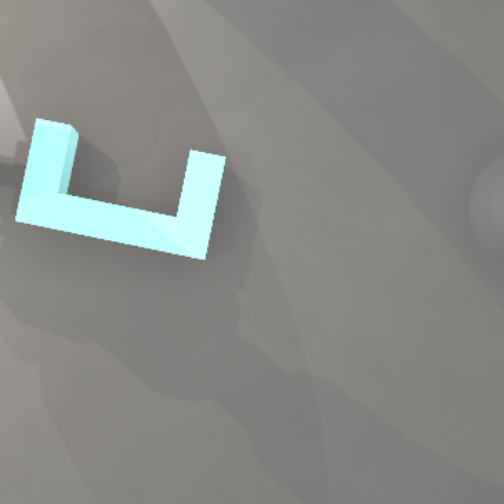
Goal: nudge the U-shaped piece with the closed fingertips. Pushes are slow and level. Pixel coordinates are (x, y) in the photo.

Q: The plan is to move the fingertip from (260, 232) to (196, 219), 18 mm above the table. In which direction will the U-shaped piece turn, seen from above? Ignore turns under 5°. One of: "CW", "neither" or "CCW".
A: neither

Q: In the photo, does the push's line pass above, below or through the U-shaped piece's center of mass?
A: Through it

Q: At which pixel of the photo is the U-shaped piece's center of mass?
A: (120, 203)
